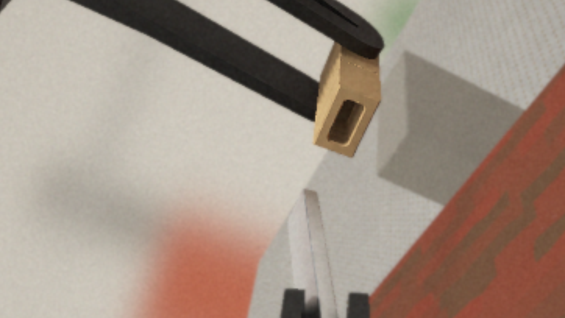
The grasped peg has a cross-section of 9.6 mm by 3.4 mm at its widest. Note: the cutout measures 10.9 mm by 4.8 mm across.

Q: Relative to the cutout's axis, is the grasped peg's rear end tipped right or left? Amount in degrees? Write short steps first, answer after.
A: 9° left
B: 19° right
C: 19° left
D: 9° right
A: Tip at (302, 207)
30 mm back along its center line: (315, 307)
If it were straight, that would be at (290, 305)
The difference has a component of 25.0 px right
At about 5.59 px/mm, that's 25.0 / 5.59 = 4.5 mm
Its rear end leans asin(4.5 / 30) = 9° that way, so its tip points left
Final answer: D
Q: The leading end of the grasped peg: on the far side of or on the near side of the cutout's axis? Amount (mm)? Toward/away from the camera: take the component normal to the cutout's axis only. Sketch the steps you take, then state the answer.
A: Tip at (302, 207), cutout at (345, 123)
Gap along the axis ≈ 17.8 mm
Pushed straight in, it lands at (307, 163)
Its miss has a component of 42.6 px to the far side
Scale that way ≈ 3.79 px/mm
Offset = 42.6 / 3.79 = 11.2 mm
Final answer: 11.2 mm to the far side
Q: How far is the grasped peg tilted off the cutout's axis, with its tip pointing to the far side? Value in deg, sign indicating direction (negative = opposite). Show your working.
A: If it were straight, the grasped peg would be seen about 36° from end-on
It's seen about 37° from end-on
Its rear end leans 37 - 36 = 1° to the far side, so its tip points to the near side
Final answer: -1
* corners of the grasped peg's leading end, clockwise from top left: (302, 188), (318, 192), (301, 226), (286, 222)
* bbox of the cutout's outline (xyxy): [327, 99, 365, 146]
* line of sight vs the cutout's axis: 29°
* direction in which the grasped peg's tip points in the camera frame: [-0.08, -0.64, 0.77]
